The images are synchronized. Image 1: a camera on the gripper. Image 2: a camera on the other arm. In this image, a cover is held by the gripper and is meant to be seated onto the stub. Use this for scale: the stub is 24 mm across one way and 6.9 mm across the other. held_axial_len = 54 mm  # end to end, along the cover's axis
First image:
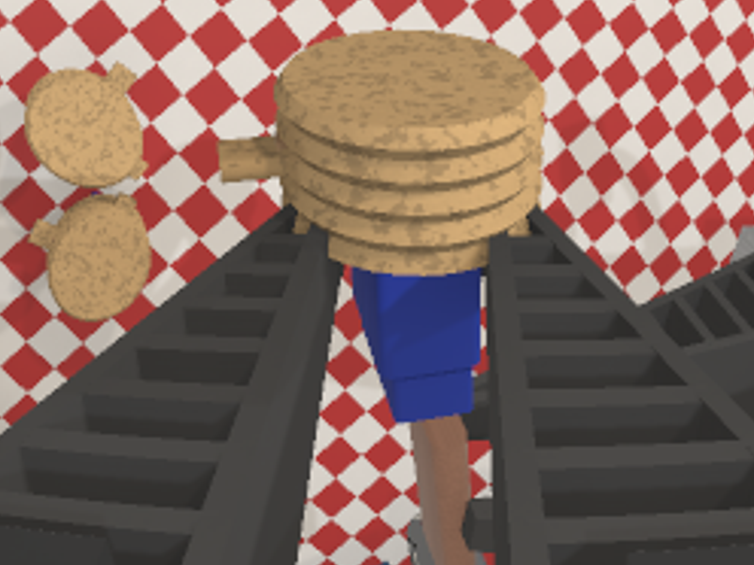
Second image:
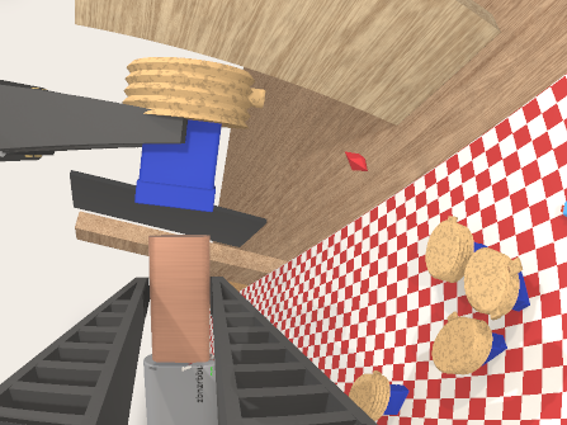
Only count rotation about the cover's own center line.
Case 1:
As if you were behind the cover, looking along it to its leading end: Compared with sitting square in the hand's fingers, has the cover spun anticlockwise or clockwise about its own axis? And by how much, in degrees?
Anticlockwise, 15.3 deg

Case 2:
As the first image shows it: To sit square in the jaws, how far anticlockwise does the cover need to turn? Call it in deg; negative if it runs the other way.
-15.3

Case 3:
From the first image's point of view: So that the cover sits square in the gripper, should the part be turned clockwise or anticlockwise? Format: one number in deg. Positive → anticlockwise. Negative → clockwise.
-15.3
